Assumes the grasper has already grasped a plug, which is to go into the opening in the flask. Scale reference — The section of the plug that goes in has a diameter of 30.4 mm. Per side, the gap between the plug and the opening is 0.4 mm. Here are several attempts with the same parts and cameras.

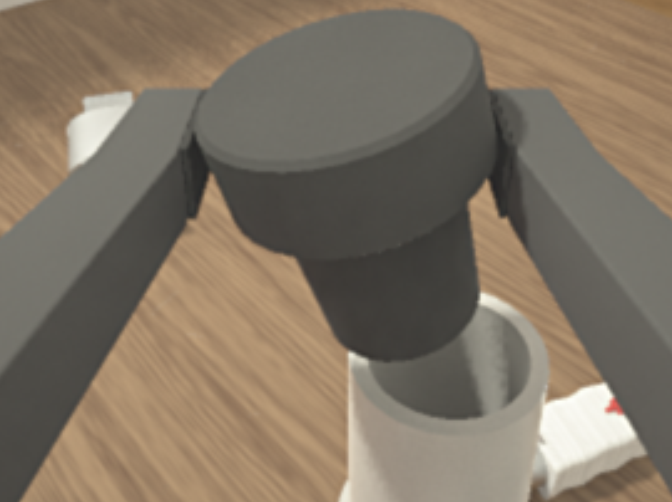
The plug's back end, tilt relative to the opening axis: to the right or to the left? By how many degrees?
14° left
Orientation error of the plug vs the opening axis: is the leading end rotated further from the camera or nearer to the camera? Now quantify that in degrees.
6° further
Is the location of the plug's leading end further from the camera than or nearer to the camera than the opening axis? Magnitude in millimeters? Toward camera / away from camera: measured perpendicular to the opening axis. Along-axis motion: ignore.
5 mm nearer
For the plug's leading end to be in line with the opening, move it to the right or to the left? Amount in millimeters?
9 mm right
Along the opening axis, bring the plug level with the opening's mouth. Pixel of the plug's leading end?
(400,366)
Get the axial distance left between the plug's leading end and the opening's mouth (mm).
16

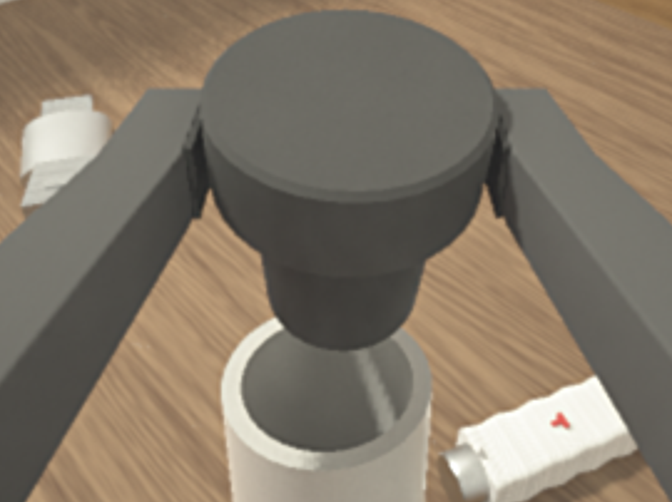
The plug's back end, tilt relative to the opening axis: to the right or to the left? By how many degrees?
2° right
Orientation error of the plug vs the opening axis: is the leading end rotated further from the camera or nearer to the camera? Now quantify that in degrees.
13° further
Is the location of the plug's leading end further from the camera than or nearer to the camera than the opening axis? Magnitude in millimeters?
8 mm further
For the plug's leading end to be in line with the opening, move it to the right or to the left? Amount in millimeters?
3 mm left
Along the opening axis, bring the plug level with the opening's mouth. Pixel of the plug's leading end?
(342,343)
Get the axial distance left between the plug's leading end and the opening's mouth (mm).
14

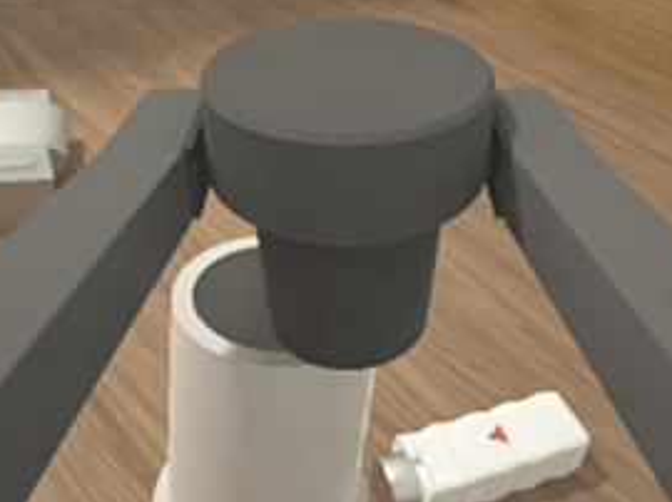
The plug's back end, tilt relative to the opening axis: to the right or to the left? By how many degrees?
6° left
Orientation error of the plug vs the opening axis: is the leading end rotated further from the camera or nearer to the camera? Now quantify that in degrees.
5° further
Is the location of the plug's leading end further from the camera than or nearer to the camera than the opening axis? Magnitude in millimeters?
6 mm nearer
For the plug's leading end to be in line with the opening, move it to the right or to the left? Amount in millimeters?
12 mm left
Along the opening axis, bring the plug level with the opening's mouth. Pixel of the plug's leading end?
(347,319)
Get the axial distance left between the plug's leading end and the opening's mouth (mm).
2

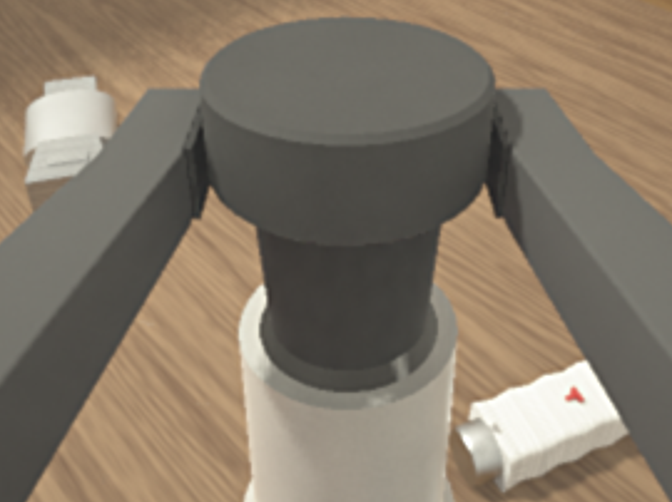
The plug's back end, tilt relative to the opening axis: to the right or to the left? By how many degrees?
0°
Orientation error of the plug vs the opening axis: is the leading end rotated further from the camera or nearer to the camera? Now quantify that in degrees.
0°
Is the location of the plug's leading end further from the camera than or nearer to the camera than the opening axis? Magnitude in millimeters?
0 mm
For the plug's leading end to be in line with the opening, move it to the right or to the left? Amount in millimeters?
0 mm
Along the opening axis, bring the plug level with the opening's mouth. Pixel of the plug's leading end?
(349,321)
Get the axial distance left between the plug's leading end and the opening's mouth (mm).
3

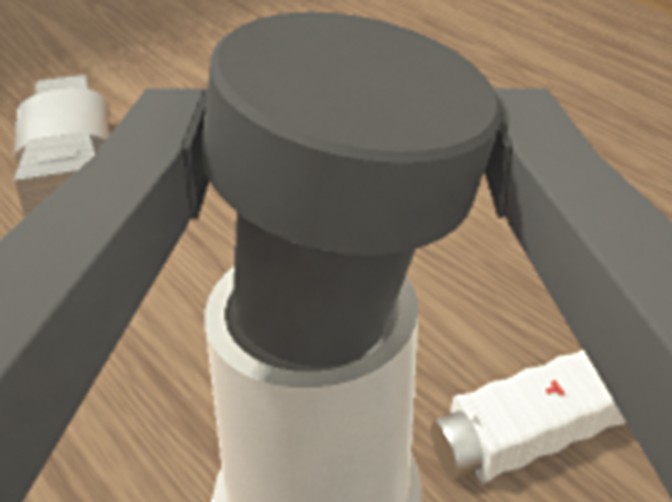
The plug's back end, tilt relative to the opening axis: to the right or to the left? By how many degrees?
10° right
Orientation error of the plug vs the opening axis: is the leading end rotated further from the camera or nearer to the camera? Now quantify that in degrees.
4° further
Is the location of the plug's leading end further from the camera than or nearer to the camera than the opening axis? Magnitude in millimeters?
3 mm nearer
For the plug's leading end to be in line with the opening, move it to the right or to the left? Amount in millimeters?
0 mm
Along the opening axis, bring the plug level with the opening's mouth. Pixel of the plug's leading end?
(311,314)
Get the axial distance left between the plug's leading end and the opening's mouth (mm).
3

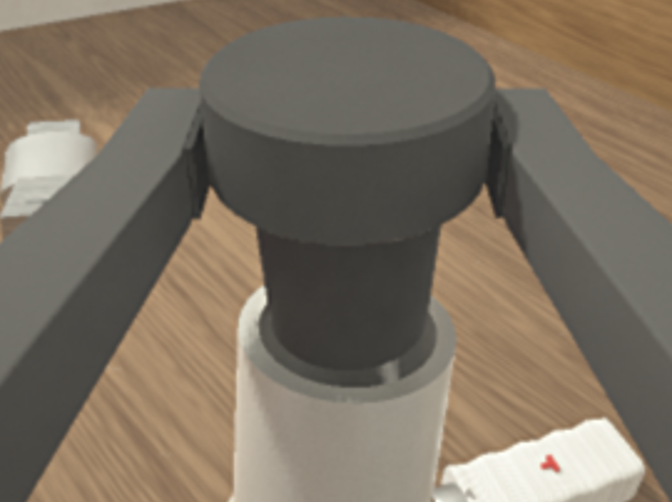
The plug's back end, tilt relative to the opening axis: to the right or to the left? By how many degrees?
4° left
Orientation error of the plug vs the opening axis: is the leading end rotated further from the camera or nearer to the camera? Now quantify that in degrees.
7° further
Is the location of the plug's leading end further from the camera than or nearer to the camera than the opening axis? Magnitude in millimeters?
0 mm
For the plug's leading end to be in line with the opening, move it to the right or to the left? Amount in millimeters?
0 mm
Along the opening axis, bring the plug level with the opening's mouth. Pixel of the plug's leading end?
(347,324)
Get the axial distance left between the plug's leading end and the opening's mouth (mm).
3

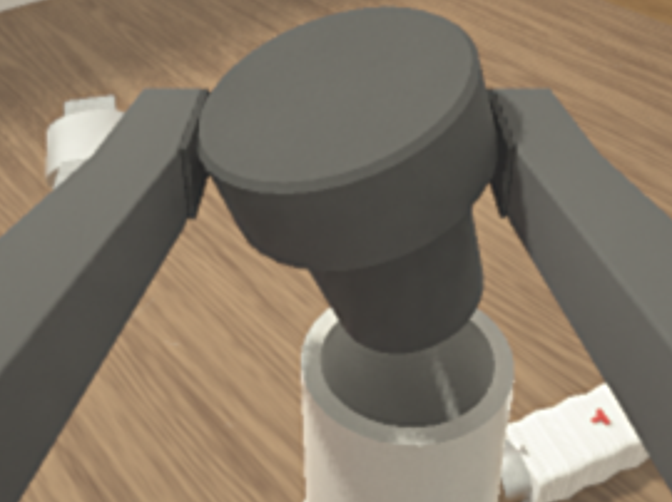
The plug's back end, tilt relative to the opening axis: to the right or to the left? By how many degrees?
15° left
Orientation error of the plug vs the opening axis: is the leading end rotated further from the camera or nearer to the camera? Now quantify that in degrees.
11° further
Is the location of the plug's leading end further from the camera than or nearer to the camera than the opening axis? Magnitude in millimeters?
6 mm further
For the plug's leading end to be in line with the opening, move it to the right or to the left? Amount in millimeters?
0 mm
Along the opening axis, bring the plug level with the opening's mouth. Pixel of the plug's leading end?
(406,332)
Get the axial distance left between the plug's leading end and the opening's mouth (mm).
11

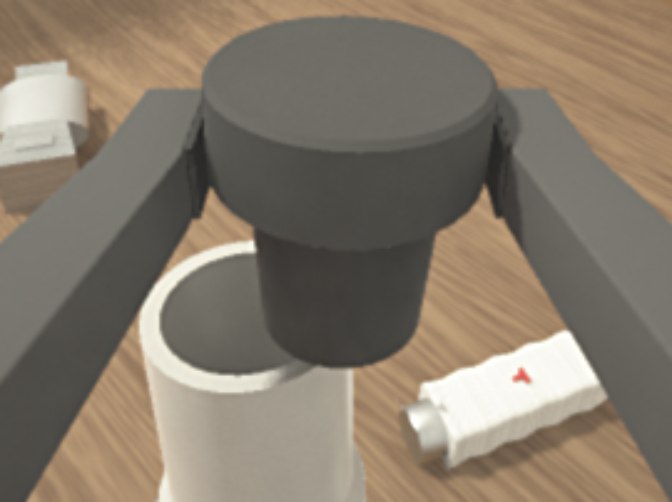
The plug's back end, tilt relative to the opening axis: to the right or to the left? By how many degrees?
2° right
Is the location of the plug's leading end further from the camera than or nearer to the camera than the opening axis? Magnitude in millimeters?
6 mm nearer
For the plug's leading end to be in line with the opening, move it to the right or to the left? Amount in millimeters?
17 mm left
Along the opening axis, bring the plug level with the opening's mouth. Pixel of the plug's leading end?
(342,324)
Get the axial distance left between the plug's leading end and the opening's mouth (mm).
4
